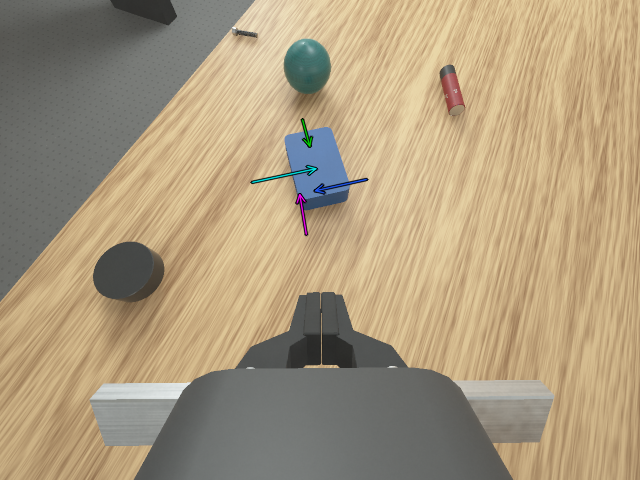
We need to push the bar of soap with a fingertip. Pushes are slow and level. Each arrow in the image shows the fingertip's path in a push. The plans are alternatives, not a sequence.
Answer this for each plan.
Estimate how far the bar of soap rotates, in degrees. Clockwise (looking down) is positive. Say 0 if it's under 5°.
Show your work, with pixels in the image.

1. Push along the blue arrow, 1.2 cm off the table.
Center of mass: (316, 168)
Path: (366, 179) to (315, 190)
Looking along the push, its line passes 2.7 cm left of the center of mass.
Pushing on the left turns it clockwise.
Answer: 44

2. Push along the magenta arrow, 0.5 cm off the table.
Center of mass: (316, 168)
Path: (306, 234) to (299, 194)
Looking along the push, its line passes 2.2 cm left of the center of mass.
Pushing on the left turns it clockwise.
Answer: 10
